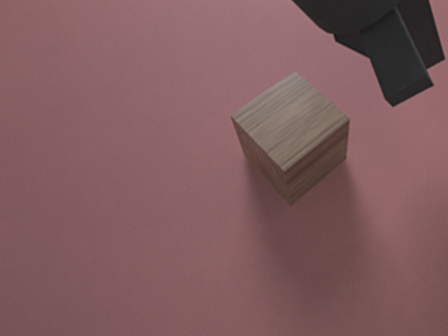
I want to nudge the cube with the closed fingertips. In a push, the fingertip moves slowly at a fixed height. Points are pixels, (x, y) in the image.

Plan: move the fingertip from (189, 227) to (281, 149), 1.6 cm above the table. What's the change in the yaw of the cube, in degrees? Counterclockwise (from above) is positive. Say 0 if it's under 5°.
0
